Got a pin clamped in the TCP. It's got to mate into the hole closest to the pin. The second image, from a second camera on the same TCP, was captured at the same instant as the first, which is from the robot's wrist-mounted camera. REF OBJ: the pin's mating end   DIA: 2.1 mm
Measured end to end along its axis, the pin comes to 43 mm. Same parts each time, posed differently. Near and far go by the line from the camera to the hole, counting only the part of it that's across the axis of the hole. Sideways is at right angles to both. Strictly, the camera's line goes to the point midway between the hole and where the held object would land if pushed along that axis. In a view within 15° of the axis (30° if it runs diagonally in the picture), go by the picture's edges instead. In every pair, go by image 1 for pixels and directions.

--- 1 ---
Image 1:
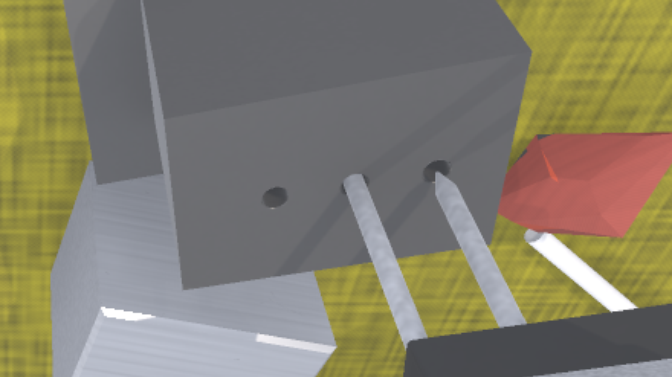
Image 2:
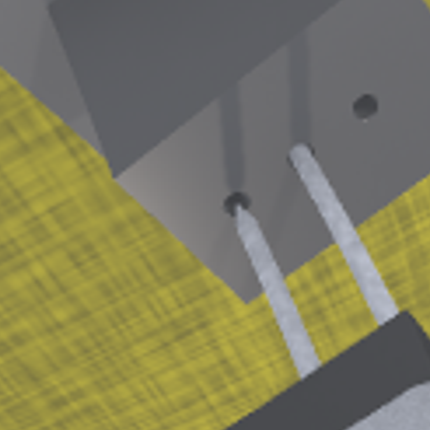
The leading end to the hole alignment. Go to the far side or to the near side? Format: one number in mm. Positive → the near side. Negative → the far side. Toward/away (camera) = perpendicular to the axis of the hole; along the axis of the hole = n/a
0
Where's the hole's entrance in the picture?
(436, 171)
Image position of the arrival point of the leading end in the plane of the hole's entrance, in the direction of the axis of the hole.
(436, 171)

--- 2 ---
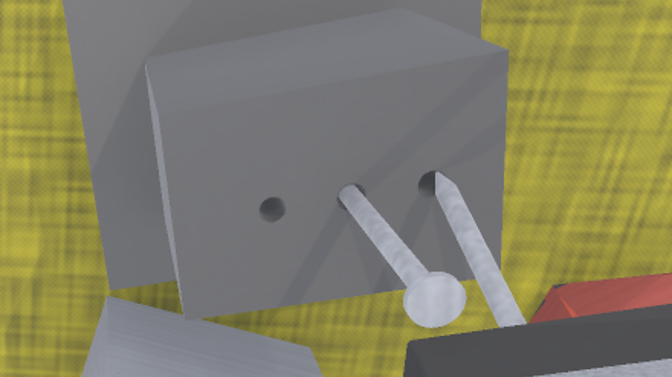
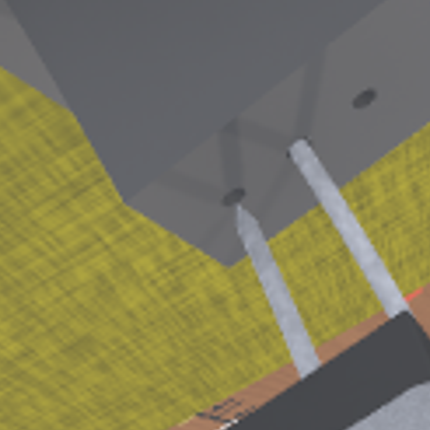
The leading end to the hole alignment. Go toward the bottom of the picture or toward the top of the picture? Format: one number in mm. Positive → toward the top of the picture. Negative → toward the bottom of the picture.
-1
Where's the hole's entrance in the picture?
(432, 184)
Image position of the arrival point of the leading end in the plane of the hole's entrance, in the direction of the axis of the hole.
(436, 172)
